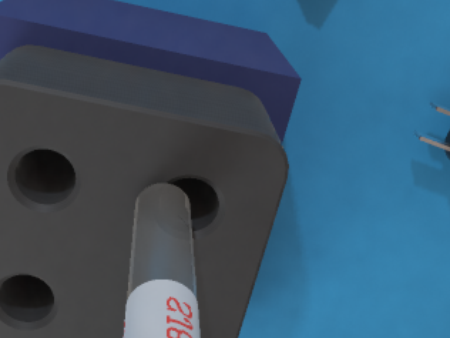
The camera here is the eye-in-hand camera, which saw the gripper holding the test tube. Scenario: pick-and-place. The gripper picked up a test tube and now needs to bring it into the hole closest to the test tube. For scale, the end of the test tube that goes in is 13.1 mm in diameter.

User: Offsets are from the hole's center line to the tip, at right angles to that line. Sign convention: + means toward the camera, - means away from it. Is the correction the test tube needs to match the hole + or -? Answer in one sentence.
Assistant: The correction is -.
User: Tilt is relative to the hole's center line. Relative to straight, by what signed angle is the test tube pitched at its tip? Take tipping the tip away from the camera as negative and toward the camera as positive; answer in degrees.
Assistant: +3°
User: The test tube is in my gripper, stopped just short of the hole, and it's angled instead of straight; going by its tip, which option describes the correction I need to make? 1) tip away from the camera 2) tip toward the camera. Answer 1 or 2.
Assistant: 1
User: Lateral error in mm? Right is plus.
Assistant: -6.4 mm
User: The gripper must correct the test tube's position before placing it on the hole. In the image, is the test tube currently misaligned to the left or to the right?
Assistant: To the left
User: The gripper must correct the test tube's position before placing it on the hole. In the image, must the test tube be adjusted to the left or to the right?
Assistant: To the right
